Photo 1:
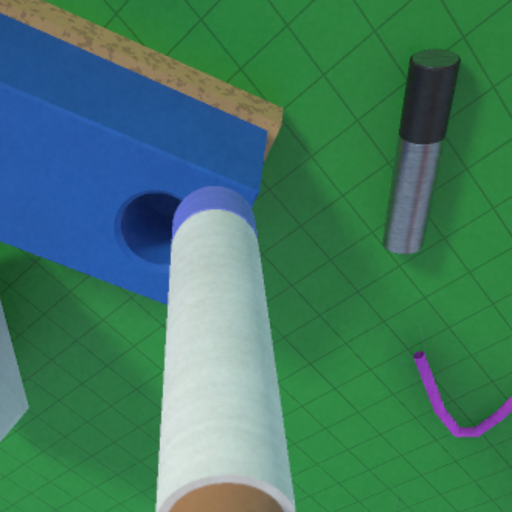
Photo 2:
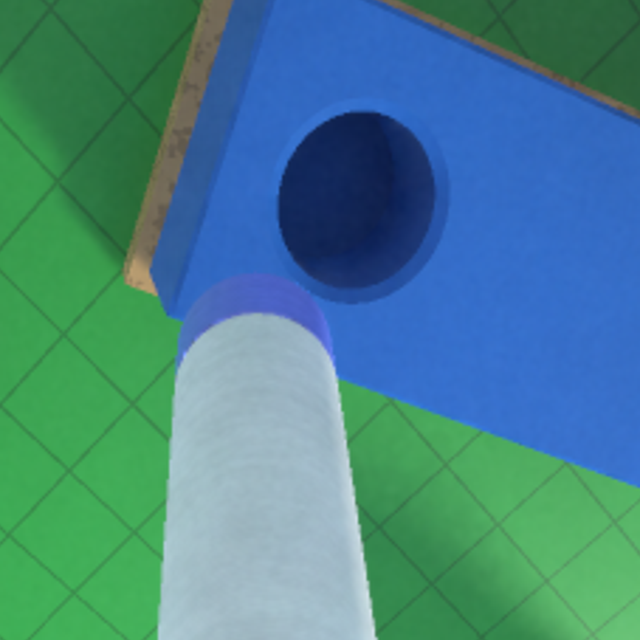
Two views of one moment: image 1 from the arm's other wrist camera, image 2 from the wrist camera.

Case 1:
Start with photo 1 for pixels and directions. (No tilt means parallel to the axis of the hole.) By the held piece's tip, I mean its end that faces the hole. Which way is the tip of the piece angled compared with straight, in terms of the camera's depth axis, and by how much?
Away from the camera, 9.9°
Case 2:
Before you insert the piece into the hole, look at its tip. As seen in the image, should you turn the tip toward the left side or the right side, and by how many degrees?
The right side, 4.9 degrees
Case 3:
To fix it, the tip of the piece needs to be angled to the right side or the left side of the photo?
It needs to be angled to the right side.
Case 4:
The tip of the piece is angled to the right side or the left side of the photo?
It is angled to the left side.
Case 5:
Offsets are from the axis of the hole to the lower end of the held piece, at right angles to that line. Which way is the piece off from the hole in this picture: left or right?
right
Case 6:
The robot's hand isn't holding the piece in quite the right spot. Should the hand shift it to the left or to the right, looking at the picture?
It should shift it to the left.
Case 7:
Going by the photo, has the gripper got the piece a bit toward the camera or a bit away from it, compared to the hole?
A bit toward the camera, 14.2 mm.
